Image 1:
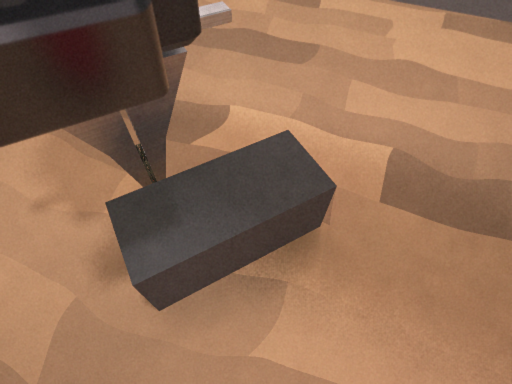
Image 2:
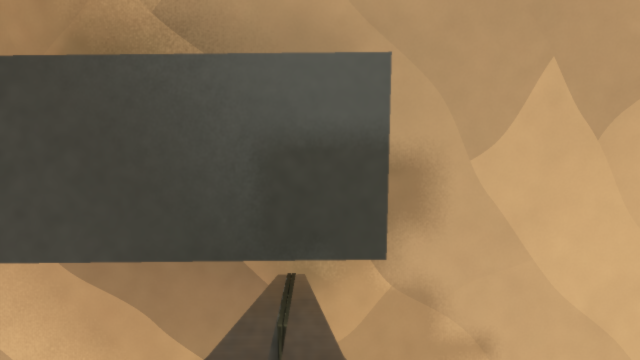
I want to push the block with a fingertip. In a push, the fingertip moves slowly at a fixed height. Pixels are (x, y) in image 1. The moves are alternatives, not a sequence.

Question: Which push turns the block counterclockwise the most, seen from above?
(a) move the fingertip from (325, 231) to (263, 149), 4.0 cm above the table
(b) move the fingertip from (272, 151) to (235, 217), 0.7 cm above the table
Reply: (a)

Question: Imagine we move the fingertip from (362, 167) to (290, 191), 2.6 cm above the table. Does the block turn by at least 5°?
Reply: No

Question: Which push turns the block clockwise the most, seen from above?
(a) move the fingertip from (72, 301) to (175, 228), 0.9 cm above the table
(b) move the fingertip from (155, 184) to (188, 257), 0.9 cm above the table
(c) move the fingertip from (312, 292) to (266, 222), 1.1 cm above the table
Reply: (a)

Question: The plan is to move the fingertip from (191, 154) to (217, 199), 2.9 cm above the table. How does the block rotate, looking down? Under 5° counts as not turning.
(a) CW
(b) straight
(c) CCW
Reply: b

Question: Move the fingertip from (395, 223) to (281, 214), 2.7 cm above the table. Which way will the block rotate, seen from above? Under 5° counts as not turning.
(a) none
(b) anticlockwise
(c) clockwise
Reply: b

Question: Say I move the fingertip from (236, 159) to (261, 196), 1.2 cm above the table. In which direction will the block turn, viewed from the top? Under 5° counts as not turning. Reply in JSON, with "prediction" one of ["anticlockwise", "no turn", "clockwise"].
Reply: {"prediction": "clockwise"}
